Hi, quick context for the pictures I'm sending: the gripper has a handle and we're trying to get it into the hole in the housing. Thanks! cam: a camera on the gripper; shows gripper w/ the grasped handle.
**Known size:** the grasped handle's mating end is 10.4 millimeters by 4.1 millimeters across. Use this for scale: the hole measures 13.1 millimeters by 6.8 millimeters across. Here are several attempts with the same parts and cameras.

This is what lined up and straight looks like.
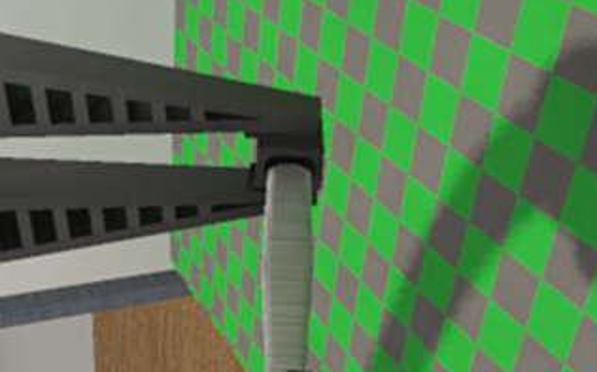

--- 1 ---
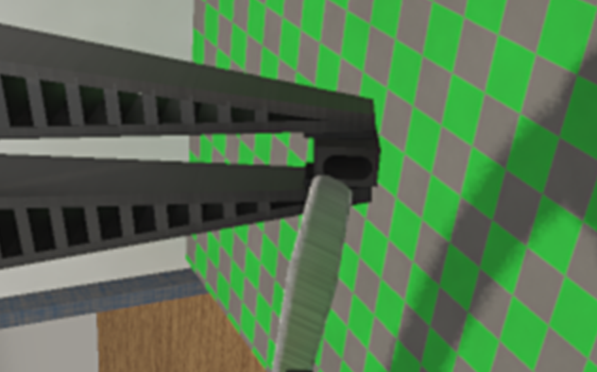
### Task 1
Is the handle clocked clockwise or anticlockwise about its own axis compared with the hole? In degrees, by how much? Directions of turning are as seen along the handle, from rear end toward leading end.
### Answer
clockwise, 21.2 degrees
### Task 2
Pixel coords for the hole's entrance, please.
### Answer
[347, 167]

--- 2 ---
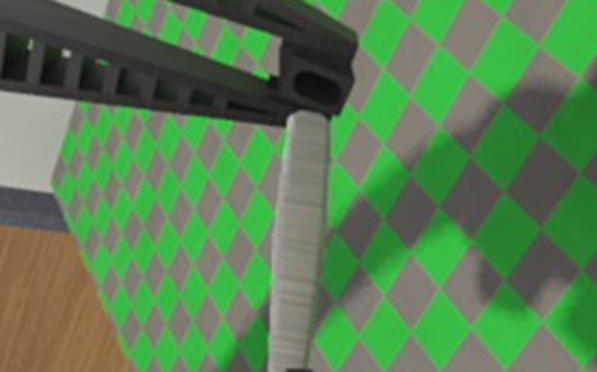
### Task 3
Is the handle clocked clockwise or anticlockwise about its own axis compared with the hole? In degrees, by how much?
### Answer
anticlockwise, 11.1 degrees
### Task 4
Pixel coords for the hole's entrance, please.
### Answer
[317, 88]
